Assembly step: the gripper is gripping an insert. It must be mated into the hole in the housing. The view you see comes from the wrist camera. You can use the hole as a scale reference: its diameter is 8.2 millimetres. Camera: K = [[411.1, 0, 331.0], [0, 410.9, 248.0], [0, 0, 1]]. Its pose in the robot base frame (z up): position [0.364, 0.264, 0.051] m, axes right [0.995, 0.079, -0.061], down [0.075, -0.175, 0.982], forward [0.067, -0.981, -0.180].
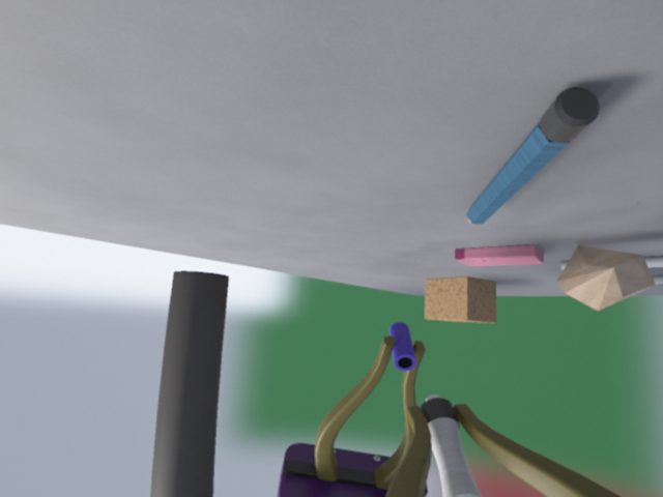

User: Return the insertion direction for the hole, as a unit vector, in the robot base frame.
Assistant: [0.06, -0.79, -0.61]
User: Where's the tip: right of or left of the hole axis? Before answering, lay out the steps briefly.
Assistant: Tip at (433, 399), hole at (405, 362)
Gap along the axis ≈ 25.8 mm
Pushed straight in, it lands at (424, 361)
Its miss has a component of 18.6 px right
Scale that way ≈ 1.88 px/mm
Offset = 18.6 / 1.88 = 9.9 mm
Answer: right
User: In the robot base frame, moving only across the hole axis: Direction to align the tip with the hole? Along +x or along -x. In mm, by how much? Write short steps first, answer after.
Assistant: Move right ≈ -9.9 mm, along [0.94, 0.25, -0.23]
Move farther from the camera ≈ -1.3 mm, along [0.34, -0.56, 0.75]
x: -9.9 × 0.94 + -1.3 × 0.34 = -9.7 mm
Answer: -x, 9.7 mm
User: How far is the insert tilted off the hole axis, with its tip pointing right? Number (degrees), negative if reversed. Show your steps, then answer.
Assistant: Tip at (433, 399)
30 mm back along its center line: (449, 456)
If it were straight, that would be at (446, 456)
The difference has a component of 3.1 px right
At about 2.44 px/mm, that's 3.1 / 2.44 = 1.3 mm
Its rear end leans asin(1.3 / 30) = 2° that way, so its tip points left
Answer: -2
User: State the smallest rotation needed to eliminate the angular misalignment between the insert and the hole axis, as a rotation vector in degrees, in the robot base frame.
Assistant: [0, -1, 2]
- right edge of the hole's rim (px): (412, 361)
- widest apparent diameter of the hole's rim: 15 px
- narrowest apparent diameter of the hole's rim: 11 px
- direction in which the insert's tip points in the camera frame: [-0.01, -0.46, 0.89]
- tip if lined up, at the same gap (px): (412, 400)
